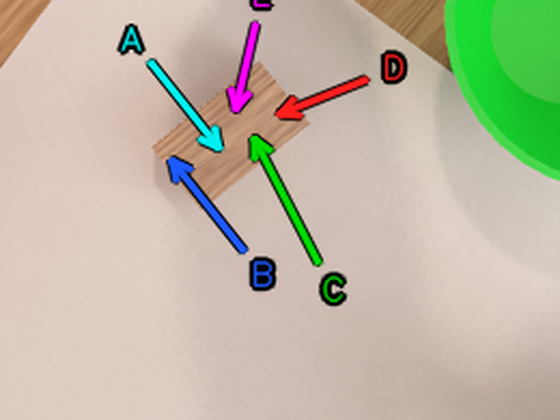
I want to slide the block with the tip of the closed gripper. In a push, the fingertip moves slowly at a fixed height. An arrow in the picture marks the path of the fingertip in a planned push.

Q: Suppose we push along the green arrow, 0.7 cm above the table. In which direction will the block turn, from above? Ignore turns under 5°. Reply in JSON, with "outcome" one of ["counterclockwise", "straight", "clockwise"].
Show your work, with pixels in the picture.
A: The push goes from (318, 262) to (254, 138).
In the picture, it goes mostly up.
The center of mass is at (229, 134).
The push's line passes right of the center of mass.
Pushing up, right of the center of mass, turns it counterclockwise.
Answer: {"outcome": "counterclockwise"}
